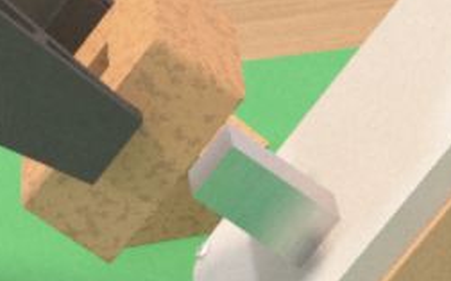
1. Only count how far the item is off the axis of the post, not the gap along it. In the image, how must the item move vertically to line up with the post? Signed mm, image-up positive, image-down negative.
+0.9 mm

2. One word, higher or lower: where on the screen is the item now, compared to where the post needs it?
lower
